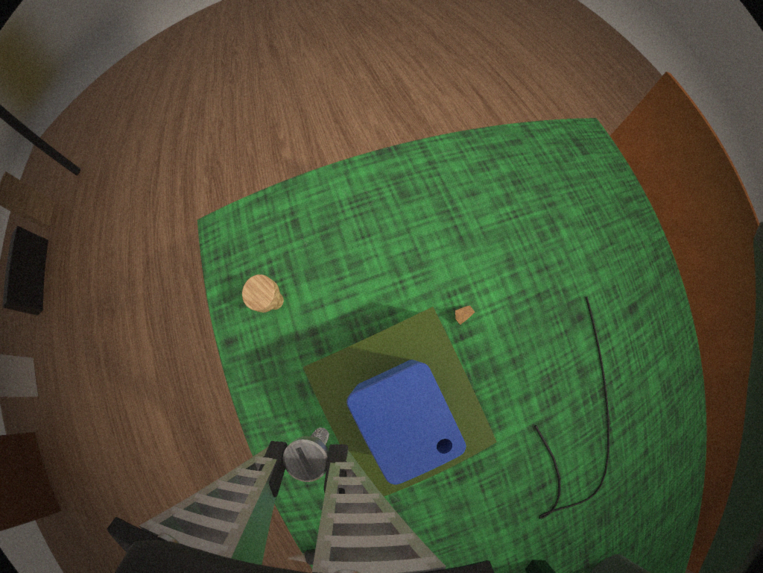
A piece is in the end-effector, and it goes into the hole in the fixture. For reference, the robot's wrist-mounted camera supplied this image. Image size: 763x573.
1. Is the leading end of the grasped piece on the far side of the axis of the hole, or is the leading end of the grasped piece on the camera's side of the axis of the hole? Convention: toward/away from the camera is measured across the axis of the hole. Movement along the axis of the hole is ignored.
camera's side
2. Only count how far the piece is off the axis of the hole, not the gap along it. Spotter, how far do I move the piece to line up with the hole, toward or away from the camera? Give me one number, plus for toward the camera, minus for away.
-7.0 mm
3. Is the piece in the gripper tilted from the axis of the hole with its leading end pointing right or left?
left
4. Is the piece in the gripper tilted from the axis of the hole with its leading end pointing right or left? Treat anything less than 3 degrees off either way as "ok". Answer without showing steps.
left
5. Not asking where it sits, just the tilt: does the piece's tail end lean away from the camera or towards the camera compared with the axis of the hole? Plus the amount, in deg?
towards, 7 degrees
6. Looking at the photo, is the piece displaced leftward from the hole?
Yes
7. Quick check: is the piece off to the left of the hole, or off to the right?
It's off to the left.
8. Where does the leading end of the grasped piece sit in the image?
(321,434)
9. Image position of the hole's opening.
(444,446)
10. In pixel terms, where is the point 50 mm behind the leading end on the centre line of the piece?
(307,457)
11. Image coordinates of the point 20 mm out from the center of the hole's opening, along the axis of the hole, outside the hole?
(453,459)
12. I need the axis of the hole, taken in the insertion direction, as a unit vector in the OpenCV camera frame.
[0.01, 0.21, 0.98]
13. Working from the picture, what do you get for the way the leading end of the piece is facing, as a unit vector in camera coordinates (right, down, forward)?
[-0.10, 0.33, 0.94]
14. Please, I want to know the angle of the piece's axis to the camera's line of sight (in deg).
11 degrees
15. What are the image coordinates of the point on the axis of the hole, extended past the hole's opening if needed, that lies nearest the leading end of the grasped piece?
(445,447)
